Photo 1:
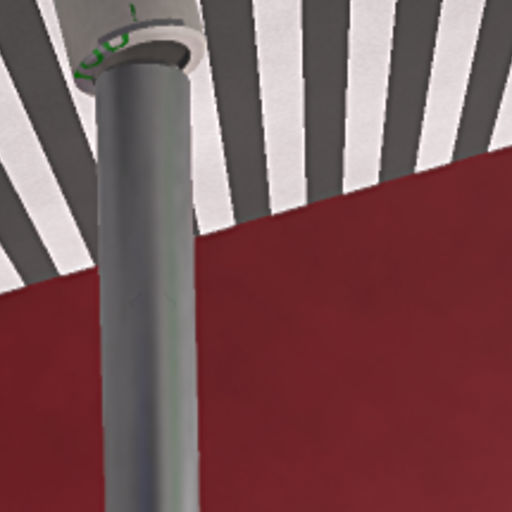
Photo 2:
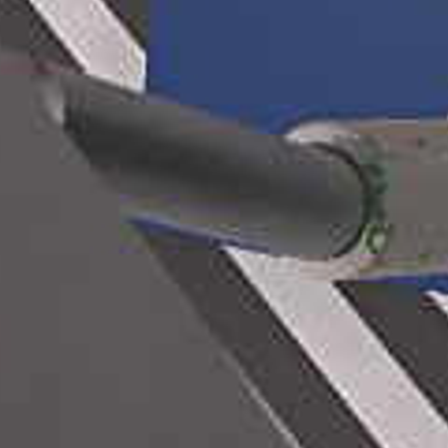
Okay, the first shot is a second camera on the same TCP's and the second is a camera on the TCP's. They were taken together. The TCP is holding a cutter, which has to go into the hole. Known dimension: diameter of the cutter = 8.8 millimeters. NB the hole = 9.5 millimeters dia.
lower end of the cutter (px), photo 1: [142, 74]
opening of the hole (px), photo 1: [141, 67]
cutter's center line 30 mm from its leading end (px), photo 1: [149, 401]
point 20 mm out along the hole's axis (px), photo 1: [194, 275]
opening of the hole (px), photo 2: [321, 201]
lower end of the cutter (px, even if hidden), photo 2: [319, 207]
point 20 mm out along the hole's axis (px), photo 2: [153, 209]
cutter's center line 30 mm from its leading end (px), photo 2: [108, 145]
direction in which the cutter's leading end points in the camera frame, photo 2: [0.68, 0.22, 0.70]
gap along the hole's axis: 0.9 mm
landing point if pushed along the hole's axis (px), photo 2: [327, 207]
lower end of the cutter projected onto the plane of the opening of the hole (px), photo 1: [139, 64]
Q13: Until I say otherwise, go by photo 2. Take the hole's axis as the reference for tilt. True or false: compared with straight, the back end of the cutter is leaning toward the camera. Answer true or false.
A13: true
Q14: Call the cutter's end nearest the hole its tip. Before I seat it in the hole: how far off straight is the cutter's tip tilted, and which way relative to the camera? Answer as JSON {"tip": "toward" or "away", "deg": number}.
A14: {"tip": "away", "deg": 9}
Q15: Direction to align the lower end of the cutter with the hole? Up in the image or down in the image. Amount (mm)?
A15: up, 0.5 mm
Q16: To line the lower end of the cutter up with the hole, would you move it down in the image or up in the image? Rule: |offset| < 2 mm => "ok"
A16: ok
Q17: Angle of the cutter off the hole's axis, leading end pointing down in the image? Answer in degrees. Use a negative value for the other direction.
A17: 10
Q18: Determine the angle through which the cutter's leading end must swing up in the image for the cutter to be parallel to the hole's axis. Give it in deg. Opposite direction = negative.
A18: 10
